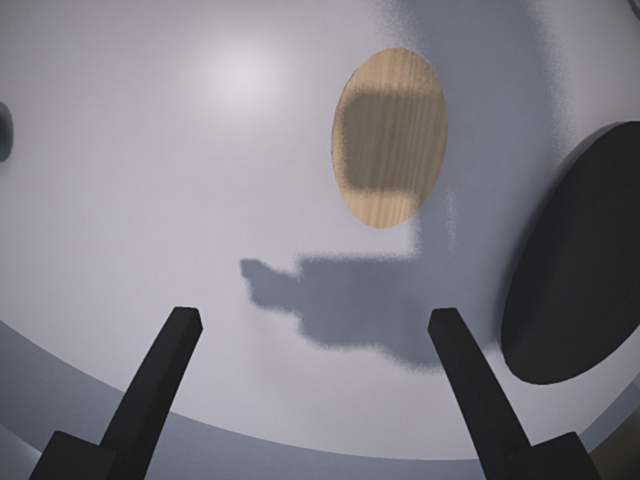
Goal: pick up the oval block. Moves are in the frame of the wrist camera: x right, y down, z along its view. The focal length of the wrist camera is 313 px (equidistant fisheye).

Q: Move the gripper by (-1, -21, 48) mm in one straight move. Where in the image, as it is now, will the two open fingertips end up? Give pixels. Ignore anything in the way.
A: (232, 257) and (398, 257)

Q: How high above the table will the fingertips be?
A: 6 mm

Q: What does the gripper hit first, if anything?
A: Nothing
